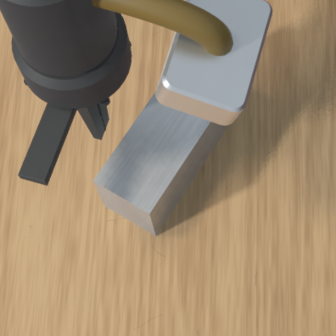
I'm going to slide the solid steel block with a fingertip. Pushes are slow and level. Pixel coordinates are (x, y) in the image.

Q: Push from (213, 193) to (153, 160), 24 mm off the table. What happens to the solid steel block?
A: It slides, and turns clockwise by about 25° (seen from above).
